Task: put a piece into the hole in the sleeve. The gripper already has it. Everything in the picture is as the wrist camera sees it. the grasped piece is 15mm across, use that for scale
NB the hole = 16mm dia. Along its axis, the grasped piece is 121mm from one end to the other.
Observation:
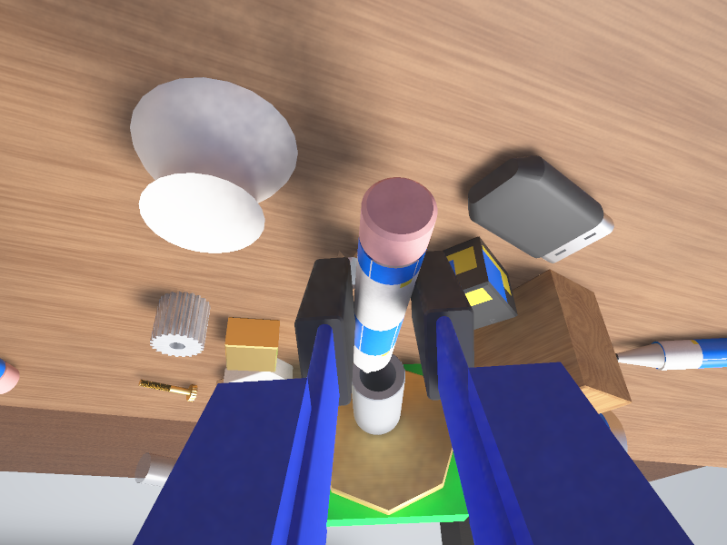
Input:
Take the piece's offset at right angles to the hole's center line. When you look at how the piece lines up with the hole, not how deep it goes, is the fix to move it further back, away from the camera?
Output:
Yes
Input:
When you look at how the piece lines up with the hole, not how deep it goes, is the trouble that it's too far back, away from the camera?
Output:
No
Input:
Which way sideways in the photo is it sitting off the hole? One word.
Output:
left
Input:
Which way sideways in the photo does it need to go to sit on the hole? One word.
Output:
right
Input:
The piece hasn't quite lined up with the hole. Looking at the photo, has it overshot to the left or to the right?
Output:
It has overshot to the left.
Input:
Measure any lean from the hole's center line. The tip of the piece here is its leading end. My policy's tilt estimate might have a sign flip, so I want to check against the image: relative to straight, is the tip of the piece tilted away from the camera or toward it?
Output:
The tip is tilted away from the camera.
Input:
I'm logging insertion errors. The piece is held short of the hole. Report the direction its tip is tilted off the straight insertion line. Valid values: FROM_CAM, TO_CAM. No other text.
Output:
FROM_CAM
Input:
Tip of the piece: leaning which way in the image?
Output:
Left
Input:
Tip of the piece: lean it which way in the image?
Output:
Right
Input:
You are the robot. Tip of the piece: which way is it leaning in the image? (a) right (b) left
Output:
b
